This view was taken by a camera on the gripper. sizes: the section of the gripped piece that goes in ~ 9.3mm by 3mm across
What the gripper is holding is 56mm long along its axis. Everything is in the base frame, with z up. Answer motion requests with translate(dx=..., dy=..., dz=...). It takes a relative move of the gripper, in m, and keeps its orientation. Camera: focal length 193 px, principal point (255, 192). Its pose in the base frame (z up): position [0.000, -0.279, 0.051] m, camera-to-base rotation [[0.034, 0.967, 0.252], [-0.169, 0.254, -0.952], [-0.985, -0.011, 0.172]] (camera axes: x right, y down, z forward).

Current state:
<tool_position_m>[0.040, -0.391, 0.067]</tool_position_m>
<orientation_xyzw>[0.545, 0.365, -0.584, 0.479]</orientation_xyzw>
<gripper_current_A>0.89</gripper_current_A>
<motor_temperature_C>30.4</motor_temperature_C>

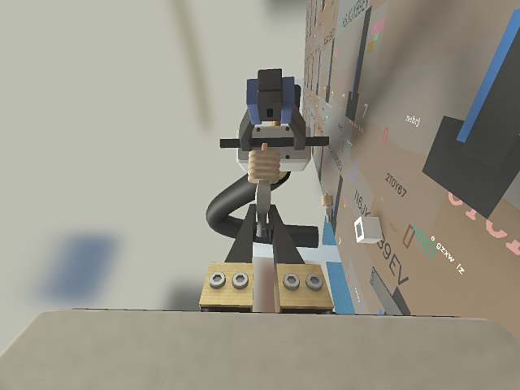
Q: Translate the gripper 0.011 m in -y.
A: translate(dx=0.000, dy=-0.011, dz=0.000)

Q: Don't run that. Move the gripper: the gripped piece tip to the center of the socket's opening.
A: translate(dx=-0.020, dy=-0.010, dz=-0.003)

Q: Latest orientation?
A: [0.545, 0.365, -0.584, 0.479]
